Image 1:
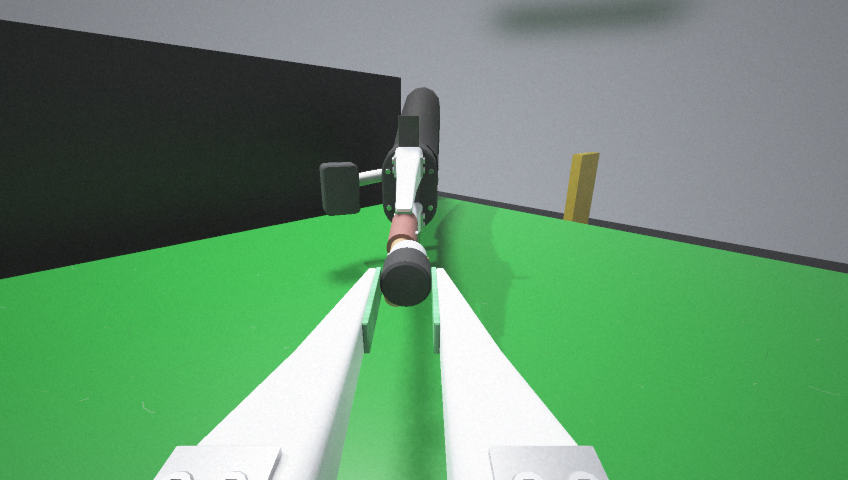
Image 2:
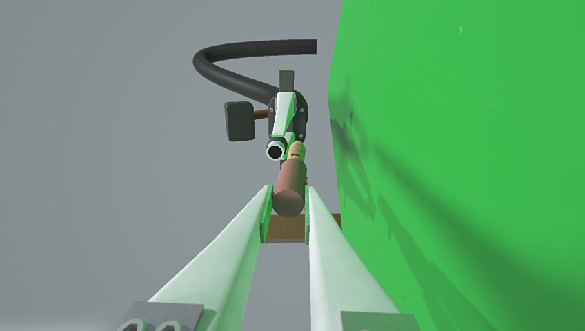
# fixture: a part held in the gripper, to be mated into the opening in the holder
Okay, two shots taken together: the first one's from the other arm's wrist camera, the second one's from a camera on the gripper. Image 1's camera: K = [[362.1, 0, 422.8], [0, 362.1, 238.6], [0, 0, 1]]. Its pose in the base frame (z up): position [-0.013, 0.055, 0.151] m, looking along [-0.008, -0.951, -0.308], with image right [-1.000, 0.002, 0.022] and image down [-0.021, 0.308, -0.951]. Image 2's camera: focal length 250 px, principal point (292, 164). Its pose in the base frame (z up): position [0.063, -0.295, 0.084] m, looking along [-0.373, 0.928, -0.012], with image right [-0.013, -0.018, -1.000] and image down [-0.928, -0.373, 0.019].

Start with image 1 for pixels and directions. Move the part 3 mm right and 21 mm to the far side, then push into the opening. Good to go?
No. That move goes the wrong way. Move the part 3 mm right and 21 mm to the near side. Then guide it straight in.
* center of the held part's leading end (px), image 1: (395, 297)
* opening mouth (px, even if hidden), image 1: (408, 257)
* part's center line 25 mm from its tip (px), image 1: (399, 270)
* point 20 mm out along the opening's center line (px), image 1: (409, 239)
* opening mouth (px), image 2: (275, 152)
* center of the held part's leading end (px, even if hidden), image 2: (298, 146)
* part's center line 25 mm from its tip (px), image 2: (296, 156)
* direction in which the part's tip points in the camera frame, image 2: [0.08, -0.37, 0.93]
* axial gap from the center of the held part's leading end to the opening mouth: 1 mm
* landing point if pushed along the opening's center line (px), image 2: (298, 146)
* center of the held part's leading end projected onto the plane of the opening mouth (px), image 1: (395, 298)
